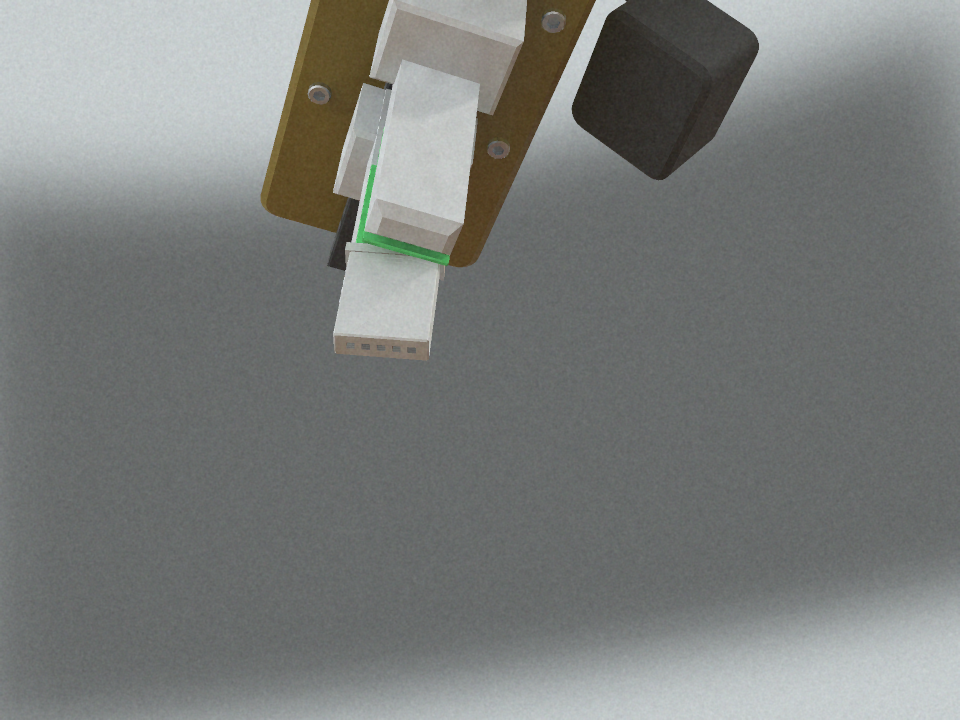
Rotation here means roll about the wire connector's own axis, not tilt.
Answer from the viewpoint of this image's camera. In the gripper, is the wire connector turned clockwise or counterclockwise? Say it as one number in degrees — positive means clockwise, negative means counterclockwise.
-16
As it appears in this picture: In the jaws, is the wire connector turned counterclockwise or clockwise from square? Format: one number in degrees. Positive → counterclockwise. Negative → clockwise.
16
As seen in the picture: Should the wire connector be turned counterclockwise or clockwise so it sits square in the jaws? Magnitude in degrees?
Clockwise, 16 degrees
